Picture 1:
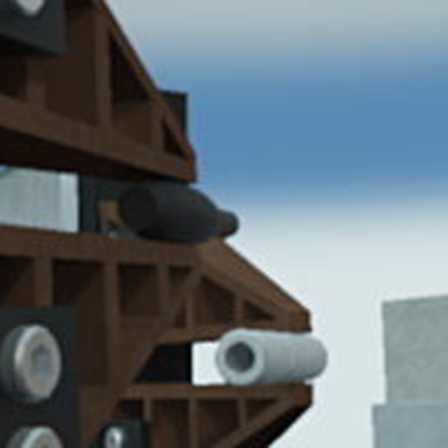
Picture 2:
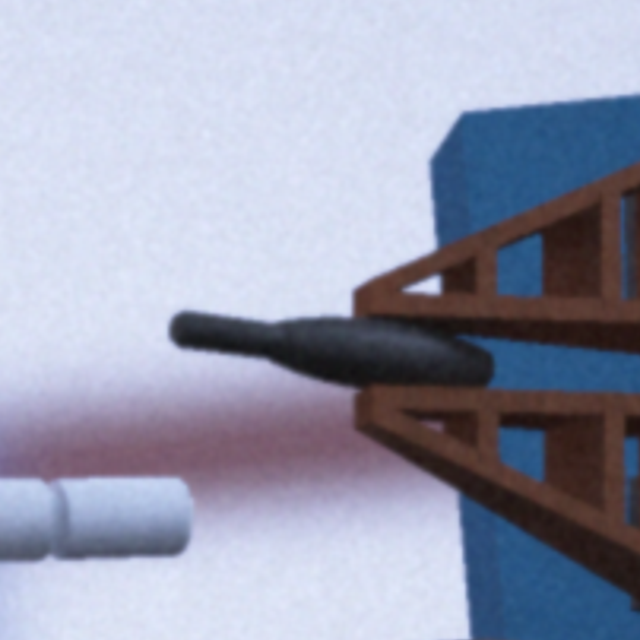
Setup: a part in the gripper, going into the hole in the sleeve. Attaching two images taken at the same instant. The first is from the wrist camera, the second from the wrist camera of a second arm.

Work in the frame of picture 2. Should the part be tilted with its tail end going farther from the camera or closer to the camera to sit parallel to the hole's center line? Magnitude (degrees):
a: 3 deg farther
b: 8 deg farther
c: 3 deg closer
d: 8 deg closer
c

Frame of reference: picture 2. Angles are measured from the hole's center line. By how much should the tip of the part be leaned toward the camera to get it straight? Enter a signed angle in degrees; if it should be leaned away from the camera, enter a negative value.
-3°

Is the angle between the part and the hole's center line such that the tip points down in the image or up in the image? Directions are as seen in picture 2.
Up

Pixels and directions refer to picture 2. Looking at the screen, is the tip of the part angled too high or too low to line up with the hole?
Too high

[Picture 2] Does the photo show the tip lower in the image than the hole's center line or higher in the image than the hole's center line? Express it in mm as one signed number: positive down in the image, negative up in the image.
-20

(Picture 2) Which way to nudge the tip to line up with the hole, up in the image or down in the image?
Down
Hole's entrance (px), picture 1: (239, 358)
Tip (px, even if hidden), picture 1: (228, 224)
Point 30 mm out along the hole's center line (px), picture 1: (161, 358)
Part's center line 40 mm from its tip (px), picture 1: (137, 208)
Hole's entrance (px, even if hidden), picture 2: (178, 517)
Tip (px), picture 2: (174, 328)
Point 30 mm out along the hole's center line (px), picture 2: (422, 511)
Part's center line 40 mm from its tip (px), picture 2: (479, 369)
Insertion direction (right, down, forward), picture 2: [-0.93, 0.05, -0.36]
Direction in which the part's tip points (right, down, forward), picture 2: [-0.91, -0.03, -0.42]
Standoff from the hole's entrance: 0 mm
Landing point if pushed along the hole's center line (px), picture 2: (172, 328)
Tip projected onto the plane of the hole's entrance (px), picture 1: (228, 225)

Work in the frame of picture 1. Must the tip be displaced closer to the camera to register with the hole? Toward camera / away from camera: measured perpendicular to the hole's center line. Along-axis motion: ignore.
Yes

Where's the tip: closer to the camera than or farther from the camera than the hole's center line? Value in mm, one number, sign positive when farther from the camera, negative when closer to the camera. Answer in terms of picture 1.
6
